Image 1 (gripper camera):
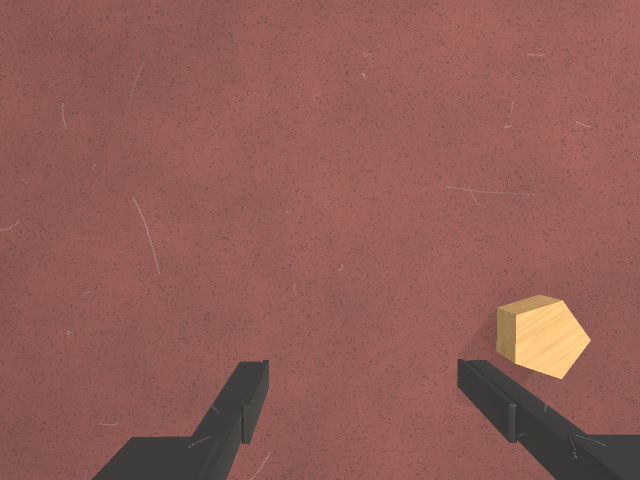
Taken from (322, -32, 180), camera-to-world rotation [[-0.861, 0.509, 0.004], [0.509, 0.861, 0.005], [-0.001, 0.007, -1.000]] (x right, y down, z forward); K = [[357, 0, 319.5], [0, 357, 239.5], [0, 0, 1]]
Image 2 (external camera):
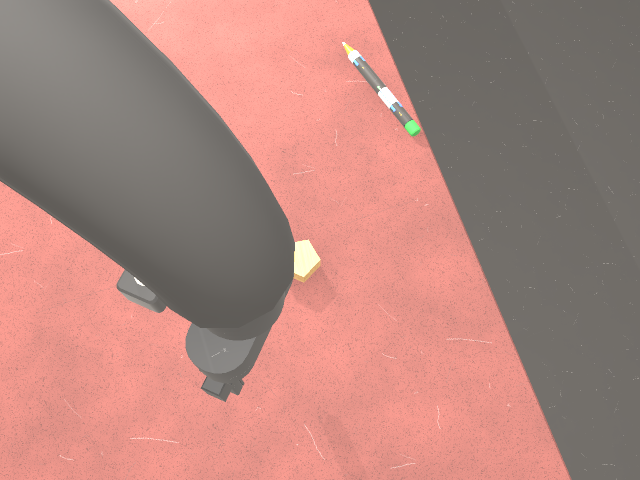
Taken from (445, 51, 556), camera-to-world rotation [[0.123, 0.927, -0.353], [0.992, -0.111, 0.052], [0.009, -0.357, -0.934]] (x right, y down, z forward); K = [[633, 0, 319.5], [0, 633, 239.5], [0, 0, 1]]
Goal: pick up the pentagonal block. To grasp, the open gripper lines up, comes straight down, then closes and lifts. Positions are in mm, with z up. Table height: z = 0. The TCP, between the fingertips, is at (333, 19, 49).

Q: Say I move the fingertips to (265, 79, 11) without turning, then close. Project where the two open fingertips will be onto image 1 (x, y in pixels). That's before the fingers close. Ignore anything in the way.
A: (469, 379) and (615, 378)

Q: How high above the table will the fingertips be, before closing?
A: 11 mm

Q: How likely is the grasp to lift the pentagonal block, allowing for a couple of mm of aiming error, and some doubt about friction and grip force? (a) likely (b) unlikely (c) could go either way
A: b
